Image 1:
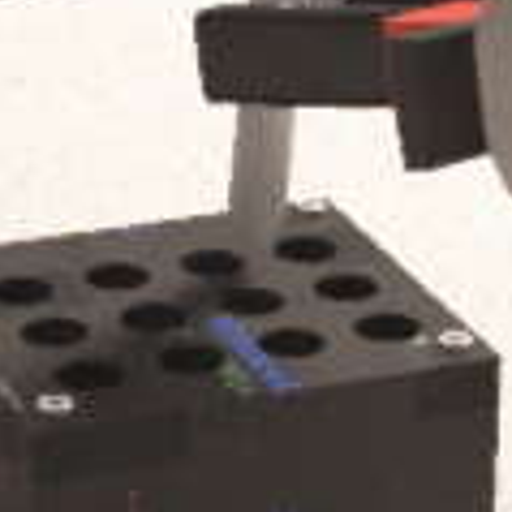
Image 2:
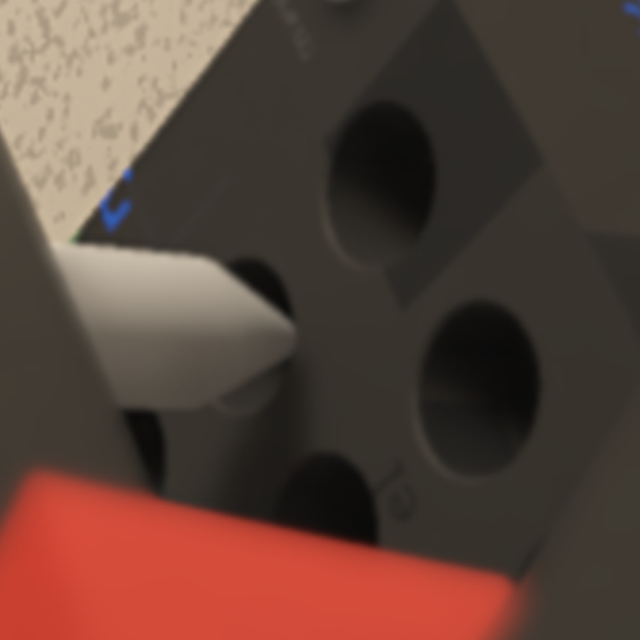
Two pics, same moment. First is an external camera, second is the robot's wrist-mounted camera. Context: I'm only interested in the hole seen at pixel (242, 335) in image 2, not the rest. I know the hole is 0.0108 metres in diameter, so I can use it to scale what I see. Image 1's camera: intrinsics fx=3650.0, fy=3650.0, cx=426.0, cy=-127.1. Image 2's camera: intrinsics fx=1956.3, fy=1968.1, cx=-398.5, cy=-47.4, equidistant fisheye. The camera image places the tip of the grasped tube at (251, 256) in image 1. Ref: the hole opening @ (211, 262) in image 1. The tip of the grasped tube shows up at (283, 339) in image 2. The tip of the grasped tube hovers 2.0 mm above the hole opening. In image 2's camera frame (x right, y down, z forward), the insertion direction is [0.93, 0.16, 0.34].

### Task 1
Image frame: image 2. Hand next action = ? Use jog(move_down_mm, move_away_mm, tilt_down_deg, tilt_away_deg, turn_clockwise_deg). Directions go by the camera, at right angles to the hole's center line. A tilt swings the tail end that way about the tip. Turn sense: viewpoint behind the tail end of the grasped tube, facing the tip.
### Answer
jog(-0.1, 6.9, 0, 4, 0)
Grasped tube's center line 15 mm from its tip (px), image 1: (260, 172)
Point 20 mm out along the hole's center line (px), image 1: (213, 149)
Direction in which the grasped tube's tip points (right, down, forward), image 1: [-0.11, 0.94, 0.31]
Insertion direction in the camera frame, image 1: [-0.04, 0.95, 0.30]
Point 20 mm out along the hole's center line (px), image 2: (12, 318)
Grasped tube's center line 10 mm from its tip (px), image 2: (176, 332)
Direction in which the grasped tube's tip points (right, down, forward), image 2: [0.90, 0.16, 0.41]
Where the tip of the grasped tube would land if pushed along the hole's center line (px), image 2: (304, 341)
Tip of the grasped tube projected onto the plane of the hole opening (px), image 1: (251, 268)
